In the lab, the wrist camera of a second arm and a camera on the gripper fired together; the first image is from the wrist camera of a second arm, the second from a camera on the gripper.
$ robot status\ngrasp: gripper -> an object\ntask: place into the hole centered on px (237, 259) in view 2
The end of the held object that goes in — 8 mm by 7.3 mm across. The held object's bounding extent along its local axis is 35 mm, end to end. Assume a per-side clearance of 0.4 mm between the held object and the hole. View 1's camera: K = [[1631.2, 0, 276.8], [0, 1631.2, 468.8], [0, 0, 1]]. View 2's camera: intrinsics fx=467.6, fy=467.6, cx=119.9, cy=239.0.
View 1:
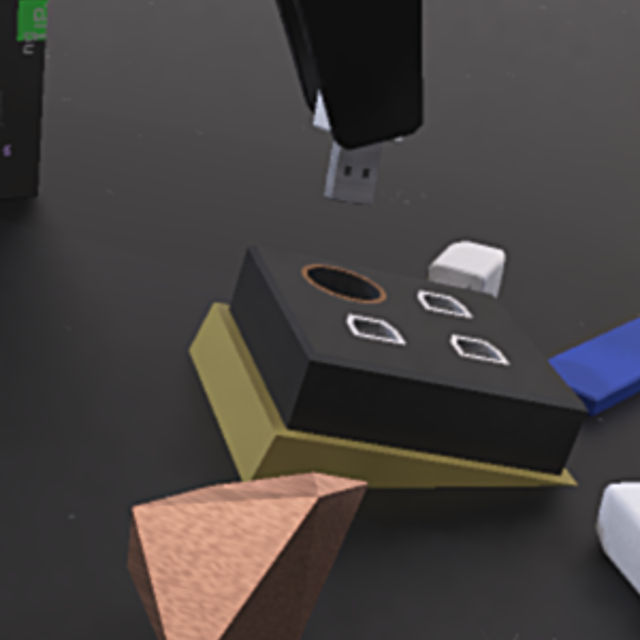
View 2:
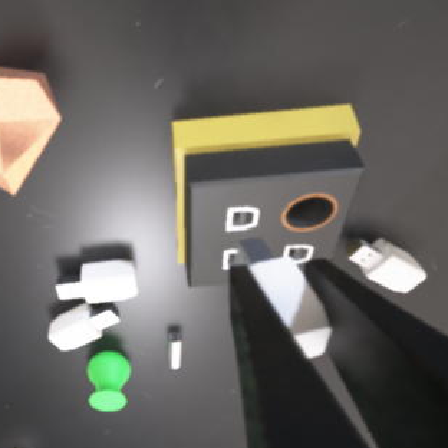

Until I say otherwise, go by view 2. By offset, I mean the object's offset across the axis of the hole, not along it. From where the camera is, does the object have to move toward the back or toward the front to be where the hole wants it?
back
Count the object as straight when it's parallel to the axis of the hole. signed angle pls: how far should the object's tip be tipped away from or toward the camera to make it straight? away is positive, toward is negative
-2°
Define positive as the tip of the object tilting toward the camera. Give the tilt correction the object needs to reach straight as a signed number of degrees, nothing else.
2
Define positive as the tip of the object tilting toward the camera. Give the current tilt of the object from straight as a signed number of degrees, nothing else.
-2
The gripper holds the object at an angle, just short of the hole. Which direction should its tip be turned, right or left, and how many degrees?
Right, 12 degrees
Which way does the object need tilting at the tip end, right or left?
Right
